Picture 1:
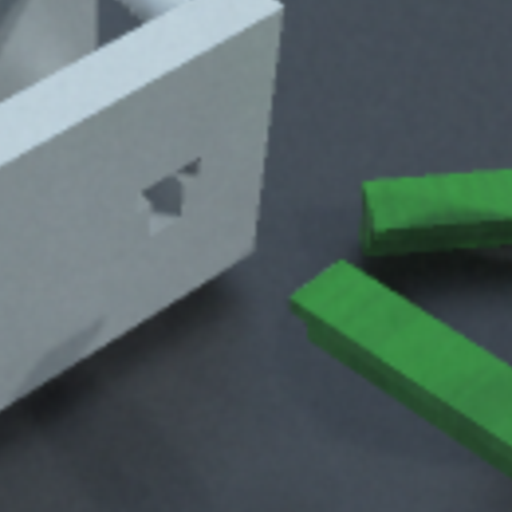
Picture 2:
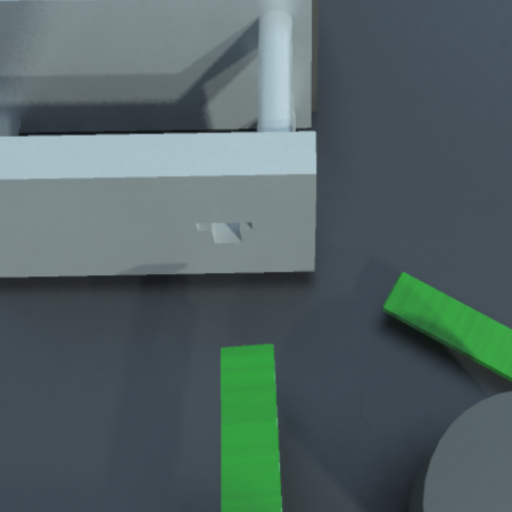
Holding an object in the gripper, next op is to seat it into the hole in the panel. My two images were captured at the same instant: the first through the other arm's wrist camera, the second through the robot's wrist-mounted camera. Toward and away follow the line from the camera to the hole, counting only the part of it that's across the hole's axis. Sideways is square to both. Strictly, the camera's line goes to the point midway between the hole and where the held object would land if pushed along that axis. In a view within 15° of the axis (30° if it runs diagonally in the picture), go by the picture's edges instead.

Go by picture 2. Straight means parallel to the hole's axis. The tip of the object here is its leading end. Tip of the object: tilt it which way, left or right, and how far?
2° to the right
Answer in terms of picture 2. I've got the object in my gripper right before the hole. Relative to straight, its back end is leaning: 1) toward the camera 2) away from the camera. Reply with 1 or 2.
1
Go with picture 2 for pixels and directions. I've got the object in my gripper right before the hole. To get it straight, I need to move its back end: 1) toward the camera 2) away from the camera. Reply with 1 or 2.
2
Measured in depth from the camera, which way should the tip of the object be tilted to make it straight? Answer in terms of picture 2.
Toward the camera
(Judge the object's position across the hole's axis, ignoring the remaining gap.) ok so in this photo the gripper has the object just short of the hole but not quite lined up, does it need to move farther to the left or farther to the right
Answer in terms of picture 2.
farther to the left
